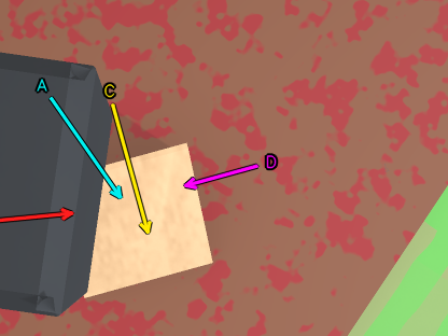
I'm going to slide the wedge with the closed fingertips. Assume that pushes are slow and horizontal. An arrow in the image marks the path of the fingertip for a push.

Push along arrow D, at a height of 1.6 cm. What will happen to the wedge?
It slides along with almost no turn.
